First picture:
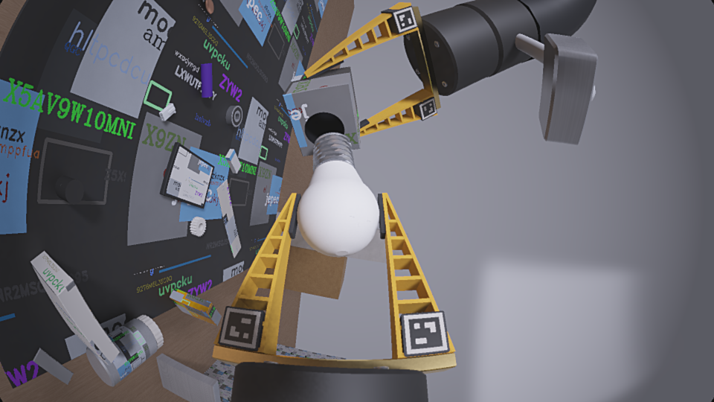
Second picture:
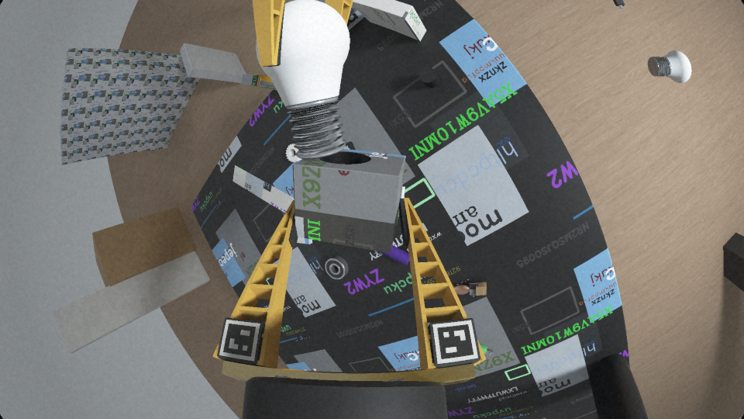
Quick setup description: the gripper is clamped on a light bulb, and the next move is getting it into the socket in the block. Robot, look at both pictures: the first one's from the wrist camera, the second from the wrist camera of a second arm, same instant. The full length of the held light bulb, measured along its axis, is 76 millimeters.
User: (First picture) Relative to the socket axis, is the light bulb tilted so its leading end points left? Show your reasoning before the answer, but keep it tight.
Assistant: Leading end at (332, 146)
50 mm back along its center line: (337, 209)
If it were straight, that would be at (325, 200)
The difference has a component of 13.9 px right
At about 1.89 px/mm, that's 13.9 / 1.89 = 7.4 mm
Its back end leans asin(7.4 / 50) = 9° that way, so its leading end points left
Answer: Yes
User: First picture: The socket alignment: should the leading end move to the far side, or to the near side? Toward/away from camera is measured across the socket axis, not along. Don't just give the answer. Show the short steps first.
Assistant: The first picture: leading end at (332, 146), socket at (324, 130)
The second picture: leading end at (321, 151), socket at (344, 157)
Let g be the gap along the axis, d the offset away from the first picture's camera, and s the offset to the right in the first picture
s ≈ 6.8 mm
In the first picture it looks 9.6 mm out along the axis: 0.51 g + 0.86 d - 0.03 s = 9.6
In the second picture it looks 2.7 mm out along the axis: 0.97 g + 0.14 d - 0.19 s = 2.7
Solving: g = 2.7 mm, d = 9.8 mm
Answer: Near side
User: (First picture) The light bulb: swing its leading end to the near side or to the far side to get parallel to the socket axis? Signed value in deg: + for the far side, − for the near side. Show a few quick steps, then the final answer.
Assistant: Leading end at (332, 146)
50 mm back along its center line: (337, 209)
If it were straight, that would be at (325, 200)
The difference has a component of 8.8 px to the far side
At about 1.29 px/mm, that's 8.8 / 1.29 = 6.8 mm
Its back end leans asin(6.8 / 50) = 8° that way, so its leading end points to the near side
Answer: +8
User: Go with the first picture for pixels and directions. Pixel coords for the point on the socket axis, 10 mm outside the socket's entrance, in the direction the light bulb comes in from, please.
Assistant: (322, 138)
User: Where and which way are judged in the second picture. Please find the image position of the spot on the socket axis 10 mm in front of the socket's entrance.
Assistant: (345, 137)
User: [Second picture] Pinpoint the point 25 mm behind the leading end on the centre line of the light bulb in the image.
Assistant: (312, 102)
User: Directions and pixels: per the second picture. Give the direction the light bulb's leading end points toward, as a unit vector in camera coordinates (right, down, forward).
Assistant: [0.12, 0.88, 0.47]
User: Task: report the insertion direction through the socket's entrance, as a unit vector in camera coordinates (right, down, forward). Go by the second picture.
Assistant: [-0.07, 0.91, 0.42]
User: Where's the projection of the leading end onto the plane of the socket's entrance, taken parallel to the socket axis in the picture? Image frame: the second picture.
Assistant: (321, 156)
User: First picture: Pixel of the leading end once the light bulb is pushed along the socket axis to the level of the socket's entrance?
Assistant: (332, 144)
